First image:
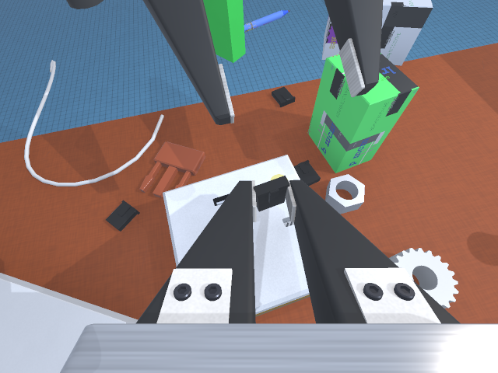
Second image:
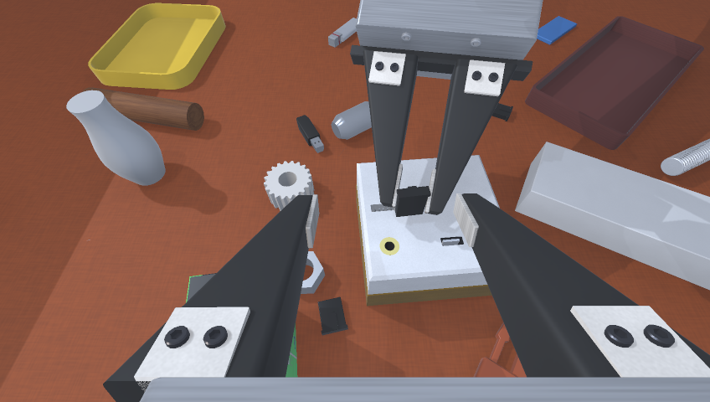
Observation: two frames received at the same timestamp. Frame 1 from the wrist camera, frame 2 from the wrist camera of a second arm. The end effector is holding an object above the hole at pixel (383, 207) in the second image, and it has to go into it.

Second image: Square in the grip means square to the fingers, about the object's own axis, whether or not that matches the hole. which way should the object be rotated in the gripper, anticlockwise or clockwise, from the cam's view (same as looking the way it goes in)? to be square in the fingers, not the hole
clockwise
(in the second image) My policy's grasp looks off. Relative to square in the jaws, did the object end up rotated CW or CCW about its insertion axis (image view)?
CCW
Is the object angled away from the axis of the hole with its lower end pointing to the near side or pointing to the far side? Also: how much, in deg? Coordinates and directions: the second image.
0 degrees
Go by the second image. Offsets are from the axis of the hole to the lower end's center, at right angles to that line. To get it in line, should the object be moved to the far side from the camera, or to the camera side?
To the far side from the camera, 6.0 mm.
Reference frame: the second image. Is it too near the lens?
Yes
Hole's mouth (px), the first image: (296, 218)
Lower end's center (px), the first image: (270, 203)
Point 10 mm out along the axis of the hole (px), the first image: (298, 212)
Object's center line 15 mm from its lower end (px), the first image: (271, 190)
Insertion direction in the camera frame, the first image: [0.06, 0.47, 0.88]
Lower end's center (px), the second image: (408, 212)
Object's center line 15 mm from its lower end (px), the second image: (412, 197)
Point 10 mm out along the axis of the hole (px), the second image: (384, 198)
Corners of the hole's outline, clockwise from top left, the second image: (370, 204), (395, 202), (397, 210), (371, 211)
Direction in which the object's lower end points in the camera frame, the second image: [0.01, 0.54, 0.84]
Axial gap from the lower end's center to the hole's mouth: 9.2 mm
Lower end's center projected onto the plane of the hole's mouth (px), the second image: (406, 220)
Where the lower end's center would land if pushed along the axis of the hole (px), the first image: (269, 210)
